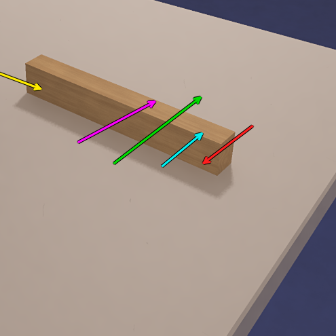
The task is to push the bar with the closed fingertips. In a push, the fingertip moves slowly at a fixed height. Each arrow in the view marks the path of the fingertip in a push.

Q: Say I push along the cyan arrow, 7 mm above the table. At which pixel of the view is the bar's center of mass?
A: [122, 110]

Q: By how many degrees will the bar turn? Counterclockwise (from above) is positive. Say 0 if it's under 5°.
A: 21
